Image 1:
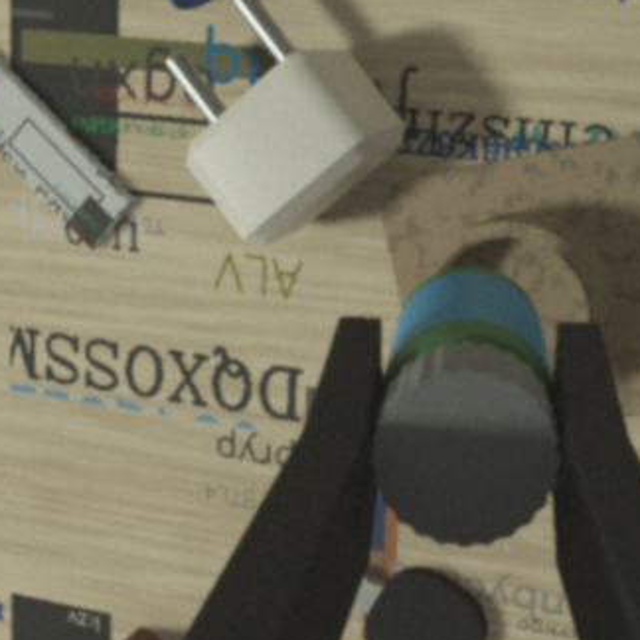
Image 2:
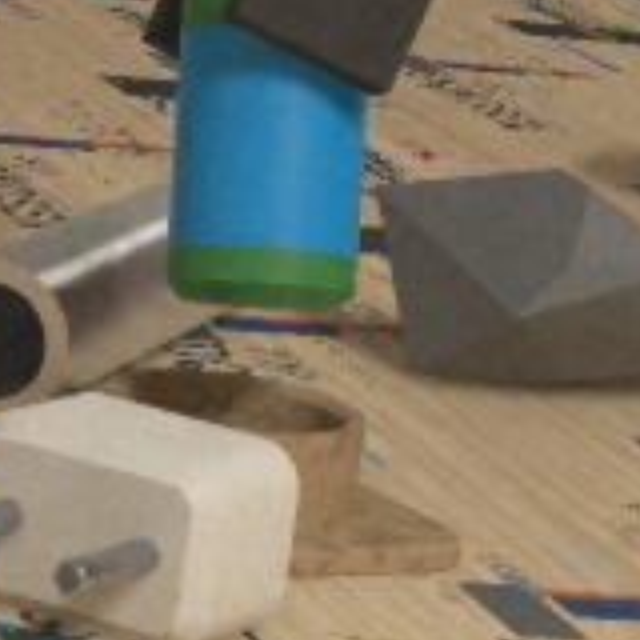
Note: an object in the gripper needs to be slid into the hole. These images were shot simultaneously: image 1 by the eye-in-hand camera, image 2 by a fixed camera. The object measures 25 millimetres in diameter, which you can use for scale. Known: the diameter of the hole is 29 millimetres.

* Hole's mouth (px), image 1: [509, 316]
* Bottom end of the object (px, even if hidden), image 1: [469, 333]
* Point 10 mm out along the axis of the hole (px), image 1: [495, 329]
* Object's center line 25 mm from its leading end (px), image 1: [467, 380]
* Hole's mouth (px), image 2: [235, 401]
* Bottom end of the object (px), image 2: [259, 304]
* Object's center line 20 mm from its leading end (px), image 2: [268, 152]
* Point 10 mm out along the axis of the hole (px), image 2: [245, 328]
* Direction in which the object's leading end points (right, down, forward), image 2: [-0.07, 0.99, -0.08]
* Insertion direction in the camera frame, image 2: [-0.13, 0.97, 0.19]
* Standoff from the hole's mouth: 14.2 mm
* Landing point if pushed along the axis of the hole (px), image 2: [244, 408]
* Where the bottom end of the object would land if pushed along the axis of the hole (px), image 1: [490, 314]
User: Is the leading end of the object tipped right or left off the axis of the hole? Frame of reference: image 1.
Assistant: Left
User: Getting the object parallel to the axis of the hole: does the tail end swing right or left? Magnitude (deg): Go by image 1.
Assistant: 16° left
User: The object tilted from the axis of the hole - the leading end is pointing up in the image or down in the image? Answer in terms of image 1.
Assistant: Up
